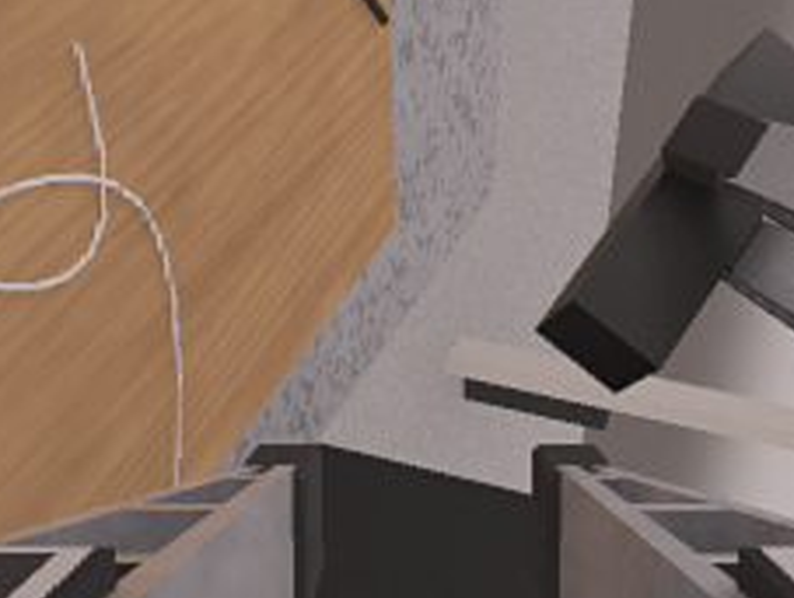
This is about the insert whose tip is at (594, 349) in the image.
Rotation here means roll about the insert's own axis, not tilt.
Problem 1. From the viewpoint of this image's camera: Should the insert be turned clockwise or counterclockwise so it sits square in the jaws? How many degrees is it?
28° counterclockwise
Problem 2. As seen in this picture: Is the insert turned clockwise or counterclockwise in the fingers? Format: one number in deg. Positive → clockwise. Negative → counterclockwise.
+28
